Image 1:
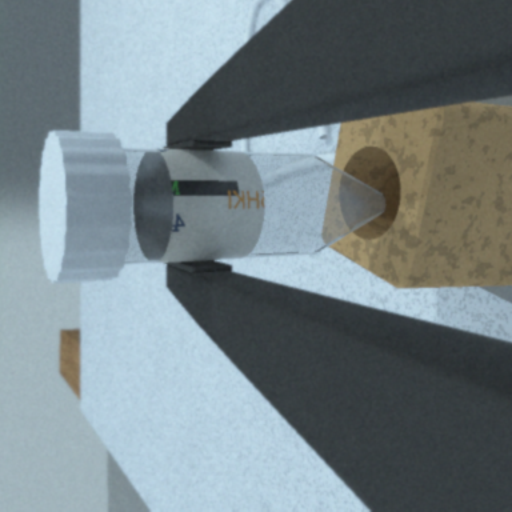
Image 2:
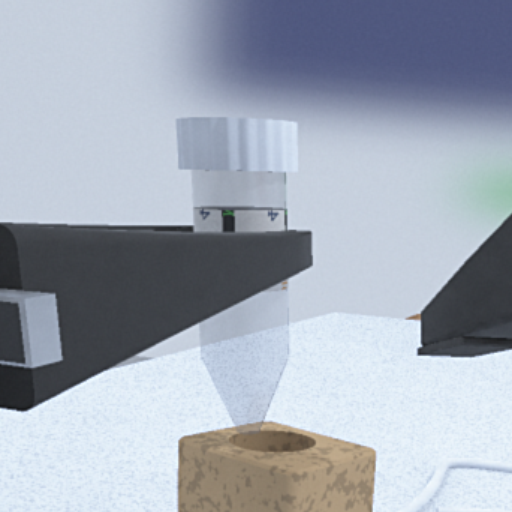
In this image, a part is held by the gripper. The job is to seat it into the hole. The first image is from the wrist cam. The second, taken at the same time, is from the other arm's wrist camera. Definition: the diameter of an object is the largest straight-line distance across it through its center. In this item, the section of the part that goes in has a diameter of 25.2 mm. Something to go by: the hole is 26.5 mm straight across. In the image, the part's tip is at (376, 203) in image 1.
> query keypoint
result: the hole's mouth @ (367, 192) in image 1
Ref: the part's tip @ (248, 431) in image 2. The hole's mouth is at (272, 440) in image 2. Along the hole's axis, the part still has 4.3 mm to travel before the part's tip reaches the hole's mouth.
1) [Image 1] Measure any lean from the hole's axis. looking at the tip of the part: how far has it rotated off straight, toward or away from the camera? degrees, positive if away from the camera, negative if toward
+5°

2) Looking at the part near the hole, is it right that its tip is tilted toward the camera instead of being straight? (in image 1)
No

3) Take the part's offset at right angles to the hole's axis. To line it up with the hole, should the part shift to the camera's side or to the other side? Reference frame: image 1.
the other side

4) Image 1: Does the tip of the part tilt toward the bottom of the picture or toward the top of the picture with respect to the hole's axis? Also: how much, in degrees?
up, 1 degree
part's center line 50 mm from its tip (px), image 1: (206, 205)
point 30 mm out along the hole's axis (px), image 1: (272, 190)
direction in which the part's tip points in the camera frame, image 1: [0.93, 0.00, 0.36]
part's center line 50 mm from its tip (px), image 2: (242, 259)
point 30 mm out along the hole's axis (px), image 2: (276, 343)
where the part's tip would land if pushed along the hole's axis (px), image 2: (248, 445)
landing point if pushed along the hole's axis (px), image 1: (390, 203)

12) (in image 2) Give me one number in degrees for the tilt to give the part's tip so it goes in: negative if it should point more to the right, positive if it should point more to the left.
+4°

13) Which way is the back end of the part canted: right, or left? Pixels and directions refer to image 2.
It's canted left.
